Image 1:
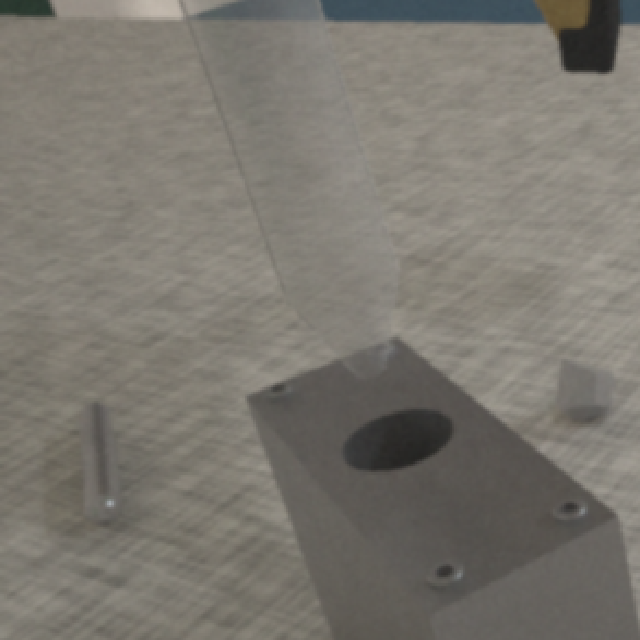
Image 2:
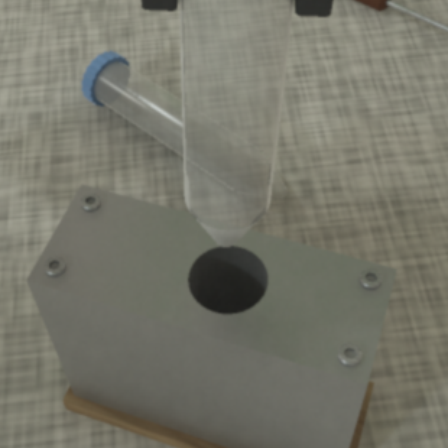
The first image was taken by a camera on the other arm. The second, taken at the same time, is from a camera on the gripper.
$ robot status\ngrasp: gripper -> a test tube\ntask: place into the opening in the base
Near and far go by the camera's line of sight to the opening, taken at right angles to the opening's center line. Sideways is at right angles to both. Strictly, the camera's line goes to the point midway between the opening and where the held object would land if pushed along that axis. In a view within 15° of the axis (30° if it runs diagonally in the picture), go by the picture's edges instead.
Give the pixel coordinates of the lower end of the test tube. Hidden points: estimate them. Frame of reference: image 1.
(371, 372)

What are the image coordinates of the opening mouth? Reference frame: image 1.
(398, 439)

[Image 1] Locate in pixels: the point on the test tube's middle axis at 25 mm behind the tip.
(327, 238)

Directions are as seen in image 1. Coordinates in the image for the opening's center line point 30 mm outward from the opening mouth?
(354, 290)

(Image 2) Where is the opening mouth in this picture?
(228, 278)

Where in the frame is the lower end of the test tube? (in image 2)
(225, 239)

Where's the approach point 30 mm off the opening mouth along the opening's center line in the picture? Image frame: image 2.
(225, 206)

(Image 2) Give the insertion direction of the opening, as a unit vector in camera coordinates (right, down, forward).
[0.04, 0.61, 0.79]

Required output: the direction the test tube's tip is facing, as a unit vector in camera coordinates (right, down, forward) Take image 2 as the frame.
[0.00, 0.60, 0.80]

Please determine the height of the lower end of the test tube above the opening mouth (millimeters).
15

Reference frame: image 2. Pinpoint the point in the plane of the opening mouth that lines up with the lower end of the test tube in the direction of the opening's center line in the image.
(226, 273)

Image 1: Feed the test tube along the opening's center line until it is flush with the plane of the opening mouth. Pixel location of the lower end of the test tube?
(392, 444)

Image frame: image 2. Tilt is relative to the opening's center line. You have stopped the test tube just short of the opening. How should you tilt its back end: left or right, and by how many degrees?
Left, 3°

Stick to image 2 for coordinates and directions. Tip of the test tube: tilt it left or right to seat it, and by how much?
Right by 3°

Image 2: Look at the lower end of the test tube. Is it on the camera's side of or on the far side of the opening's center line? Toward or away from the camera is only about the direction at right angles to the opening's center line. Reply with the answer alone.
far side

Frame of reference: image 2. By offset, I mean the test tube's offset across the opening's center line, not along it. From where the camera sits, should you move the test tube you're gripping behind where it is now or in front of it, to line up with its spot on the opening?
In front

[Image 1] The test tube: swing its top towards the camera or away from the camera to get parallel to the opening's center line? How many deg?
2° towards

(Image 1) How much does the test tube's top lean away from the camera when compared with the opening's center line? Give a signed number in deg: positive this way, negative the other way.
2
